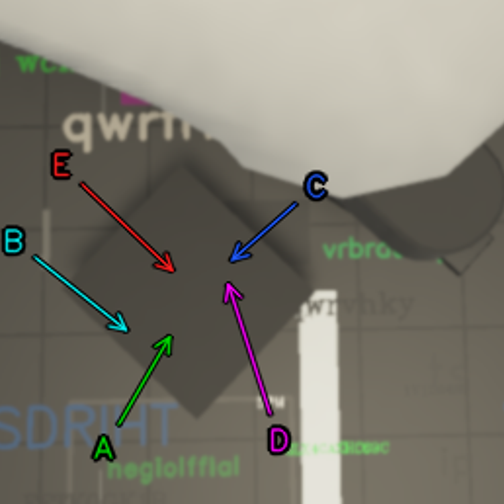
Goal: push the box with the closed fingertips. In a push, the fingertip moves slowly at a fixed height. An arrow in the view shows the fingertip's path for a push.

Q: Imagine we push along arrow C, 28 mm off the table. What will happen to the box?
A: It slides along with almost no turn.
